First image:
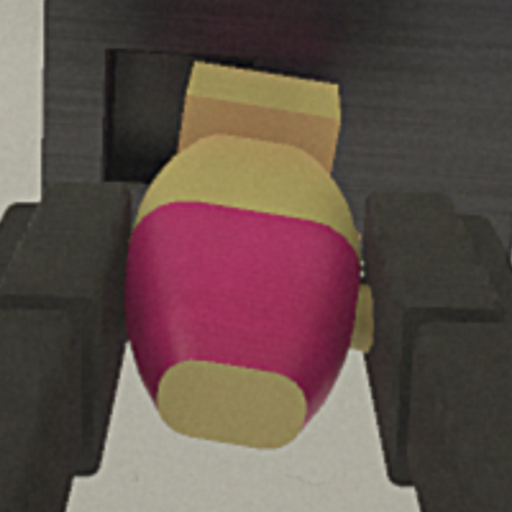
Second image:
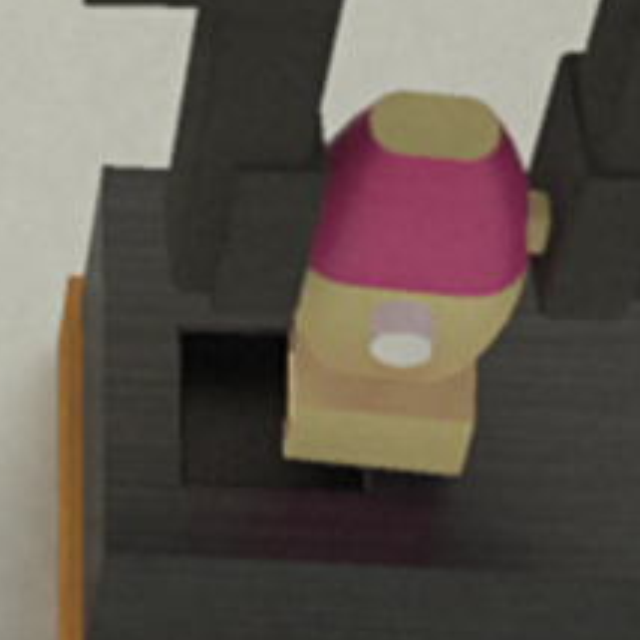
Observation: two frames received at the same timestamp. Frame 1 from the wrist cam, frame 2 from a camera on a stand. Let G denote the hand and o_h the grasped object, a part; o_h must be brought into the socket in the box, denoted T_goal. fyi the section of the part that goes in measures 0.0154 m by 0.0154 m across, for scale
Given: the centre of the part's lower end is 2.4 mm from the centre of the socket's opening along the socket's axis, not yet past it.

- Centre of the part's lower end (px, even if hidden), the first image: [255, 135]
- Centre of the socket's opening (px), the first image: [177, 123]
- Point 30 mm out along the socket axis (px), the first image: [149, 276]
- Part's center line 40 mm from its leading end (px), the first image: [233, 382]
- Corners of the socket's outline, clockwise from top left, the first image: [109, 51], [253, 61], [243, 192], [104, 182]
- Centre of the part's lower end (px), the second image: [374, 394]
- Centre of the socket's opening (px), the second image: [273, 407]
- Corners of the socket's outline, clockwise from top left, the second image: [183, 327], [358, 335], [365, 488], [185, 480]
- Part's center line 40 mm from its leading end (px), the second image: [431, 141]
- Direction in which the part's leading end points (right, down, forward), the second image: [0.01, 0.54, 0.84]
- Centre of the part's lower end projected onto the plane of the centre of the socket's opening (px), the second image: [370, 408]
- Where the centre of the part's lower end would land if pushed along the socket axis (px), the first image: [255, 126]
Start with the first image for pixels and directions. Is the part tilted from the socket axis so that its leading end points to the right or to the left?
Right
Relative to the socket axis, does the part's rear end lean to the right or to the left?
Left
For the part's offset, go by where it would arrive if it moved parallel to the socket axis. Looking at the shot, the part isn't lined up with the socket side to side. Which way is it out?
Right
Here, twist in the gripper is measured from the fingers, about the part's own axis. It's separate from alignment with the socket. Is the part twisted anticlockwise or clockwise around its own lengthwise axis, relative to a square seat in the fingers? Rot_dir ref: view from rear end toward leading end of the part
Clockwise
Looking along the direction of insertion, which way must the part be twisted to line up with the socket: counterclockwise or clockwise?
counterclockwise
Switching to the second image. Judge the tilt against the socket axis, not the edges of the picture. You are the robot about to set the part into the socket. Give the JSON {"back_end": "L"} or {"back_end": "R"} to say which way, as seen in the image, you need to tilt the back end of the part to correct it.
{"back_end": "R"}
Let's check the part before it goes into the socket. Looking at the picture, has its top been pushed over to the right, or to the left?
Left
